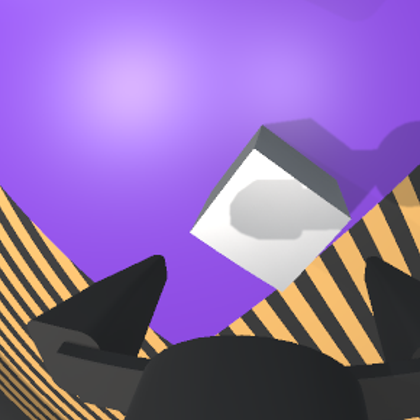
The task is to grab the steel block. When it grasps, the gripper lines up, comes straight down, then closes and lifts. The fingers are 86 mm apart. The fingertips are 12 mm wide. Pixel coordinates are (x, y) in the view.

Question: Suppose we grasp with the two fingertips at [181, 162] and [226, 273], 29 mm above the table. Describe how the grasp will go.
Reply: It slips out of the fingers as they lift.
